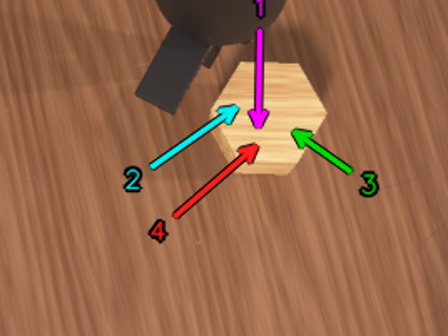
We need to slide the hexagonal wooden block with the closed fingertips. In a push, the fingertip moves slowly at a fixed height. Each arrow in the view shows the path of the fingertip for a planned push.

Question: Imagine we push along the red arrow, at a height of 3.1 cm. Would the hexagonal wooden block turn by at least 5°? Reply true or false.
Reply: true
